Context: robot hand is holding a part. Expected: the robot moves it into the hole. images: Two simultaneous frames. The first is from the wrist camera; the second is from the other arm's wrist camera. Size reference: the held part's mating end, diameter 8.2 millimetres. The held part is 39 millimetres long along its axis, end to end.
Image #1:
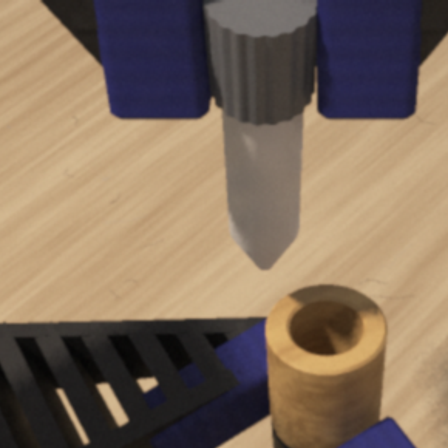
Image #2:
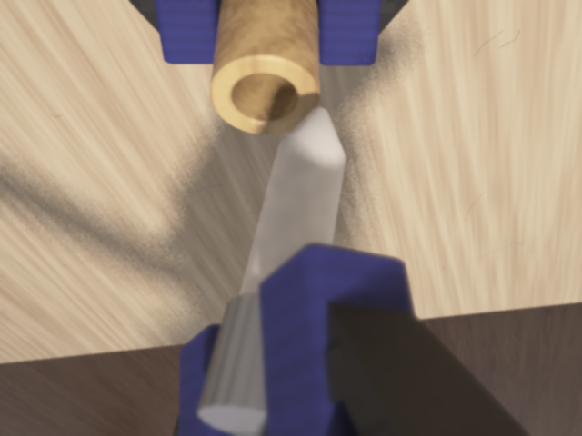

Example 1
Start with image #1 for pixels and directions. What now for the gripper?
Tilt the part's rear end 10 degrees further from the camera, pivoting on its tip. Shift the part 0.0075 m to the right and 0.0045 m nearer to the camera. Then slide it straight in.
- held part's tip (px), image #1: x=264, y=263
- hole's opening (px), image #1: x=326, y=325
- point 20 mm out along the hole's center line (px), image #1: x=328, y=202
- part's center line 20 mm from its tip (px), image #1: x=263, y=150
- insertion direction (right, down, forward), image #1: [-0.01, 0.64, 0.77]
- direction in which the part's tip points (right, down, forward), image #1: [-0.05, 0.50, 0.86]
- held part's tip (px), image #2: x=320, y=113
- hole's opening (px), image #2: x=264, y=100
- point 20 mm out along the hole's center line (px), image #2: x=257, y=220
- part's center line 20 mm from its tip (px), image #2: x=292, y=244
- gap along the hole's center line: 0.0066 m
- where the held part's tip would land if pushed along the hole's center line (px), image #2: x=319, y=76
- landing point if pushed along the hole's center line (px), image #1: x=266, y=300
